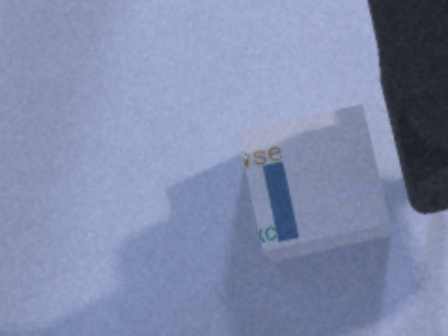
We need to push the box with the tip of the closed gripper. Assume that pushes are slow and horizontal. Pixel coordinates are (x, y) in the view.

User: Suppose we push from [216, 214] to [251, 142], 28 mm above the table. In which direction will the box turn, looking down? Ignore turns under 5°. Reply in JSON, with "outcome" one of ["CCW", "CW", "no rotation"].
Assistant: {"outcome": "CW"}
